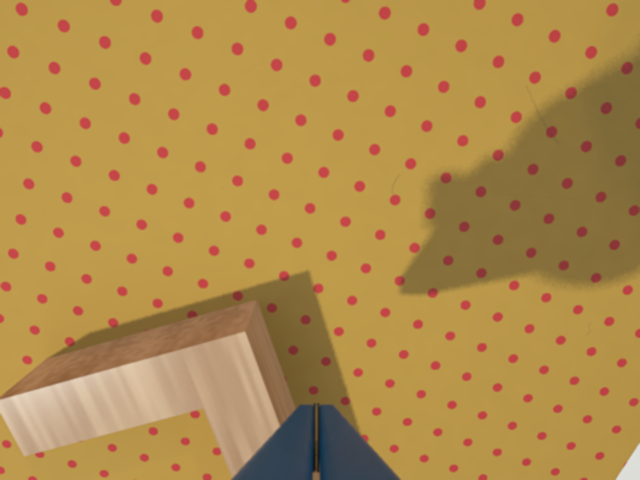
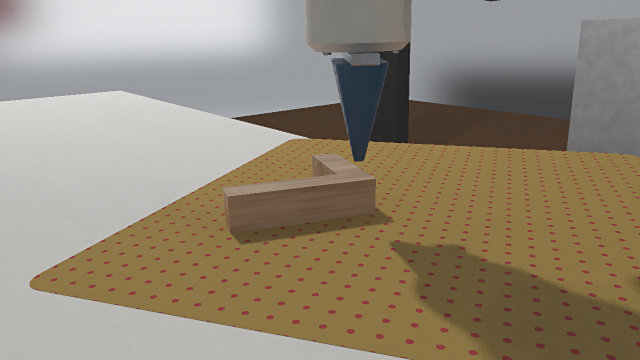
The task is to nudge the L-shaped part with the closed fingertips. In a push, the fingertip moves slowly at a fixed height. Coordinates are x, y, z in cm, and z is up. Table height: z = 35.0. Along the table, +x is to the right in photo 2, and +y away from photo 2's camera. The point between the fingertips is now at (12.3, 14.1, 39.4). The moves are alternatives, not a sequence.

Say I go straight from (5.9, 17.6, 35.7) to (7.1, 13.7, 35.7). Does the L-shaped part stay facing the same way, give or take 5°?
No

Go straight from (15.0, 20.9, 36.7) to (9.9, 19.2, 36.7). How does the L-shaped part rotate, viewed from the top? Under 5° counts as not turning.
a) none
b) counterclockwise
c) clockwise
b

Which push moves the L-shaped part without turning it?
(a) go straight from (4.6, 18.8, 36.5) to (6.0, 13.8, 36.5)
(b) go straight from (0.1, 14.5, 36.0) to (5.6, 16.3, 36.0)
(b)

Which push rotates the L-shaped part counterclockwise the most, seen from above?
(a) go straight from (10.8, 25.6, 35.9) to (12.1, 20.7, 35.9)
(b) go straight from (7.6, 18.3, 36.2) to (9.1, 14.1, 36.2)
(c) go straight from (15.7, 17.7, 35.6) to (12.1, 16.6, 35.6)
(b)
